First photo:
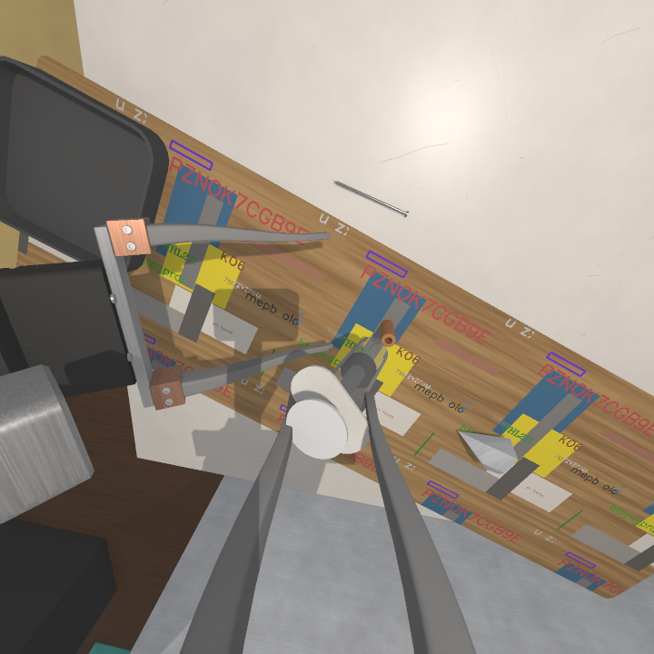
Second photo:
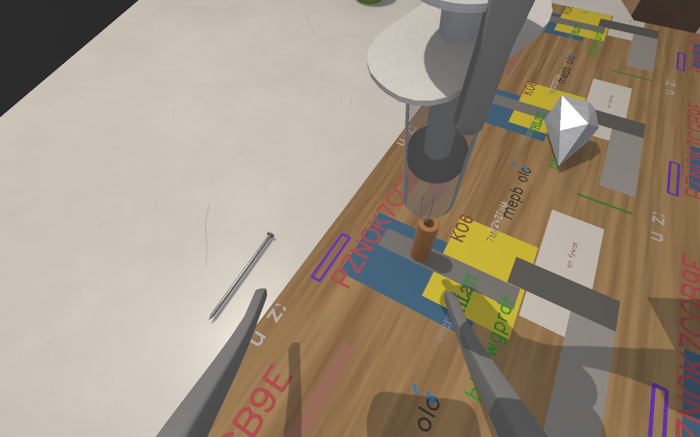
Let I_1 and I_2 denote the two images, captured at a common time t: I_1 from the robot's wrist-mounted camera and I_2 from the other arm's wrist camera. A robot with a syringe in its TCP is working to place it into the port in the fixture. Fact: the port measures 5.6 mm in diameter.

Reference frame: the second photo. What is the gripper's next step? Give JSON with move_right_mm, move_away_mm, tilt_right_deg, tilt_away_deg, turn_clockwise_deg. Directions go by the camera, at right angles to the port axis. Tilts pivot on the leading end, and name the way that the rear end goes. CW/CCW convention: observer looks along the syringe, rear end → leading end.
{"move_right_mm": 2.7, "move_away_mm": 8.5, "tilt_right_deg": 2, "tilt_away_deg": 15, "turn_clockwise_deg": 0}
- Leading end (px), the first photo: [379, 341]
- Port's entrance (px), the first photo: [388, 340]
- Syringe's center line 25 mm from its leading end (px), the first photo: [370, 353]
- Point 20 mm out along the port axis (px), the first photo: [389, 352]
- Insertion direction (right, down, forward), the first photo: [0.13, -0.37, 0.92]
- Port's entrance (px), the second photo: [429, 223]
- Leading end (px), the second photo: [424, 218]
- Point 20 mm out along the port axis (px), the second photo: [436, 197]
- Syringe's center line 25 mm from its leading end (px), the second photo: [429, 193]
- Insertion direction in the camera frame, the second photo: [0.01, 0.60, 0.80]
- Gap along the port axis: 14 mm
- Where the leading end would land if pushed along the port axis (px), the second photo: [420, 234]
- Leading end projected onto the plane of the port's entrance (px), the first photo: [379, 333]
